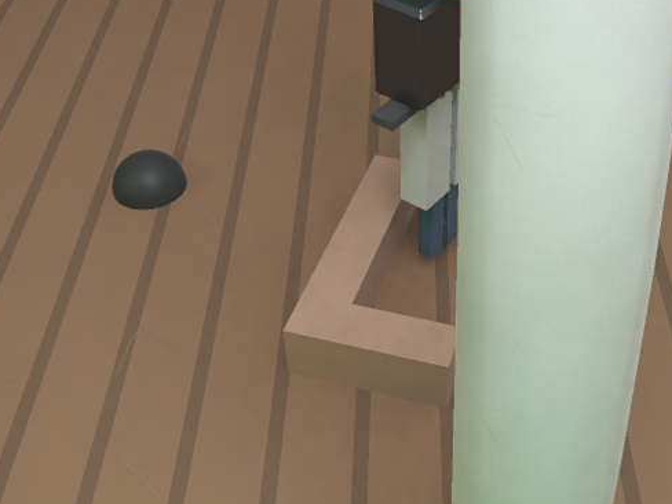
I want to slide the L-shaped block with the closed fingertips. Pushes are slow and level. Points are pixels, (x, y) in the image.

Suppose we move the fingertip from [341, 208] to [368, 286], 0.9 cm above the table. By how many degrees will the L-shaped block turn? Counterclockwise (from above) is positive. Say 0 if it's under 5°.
-20
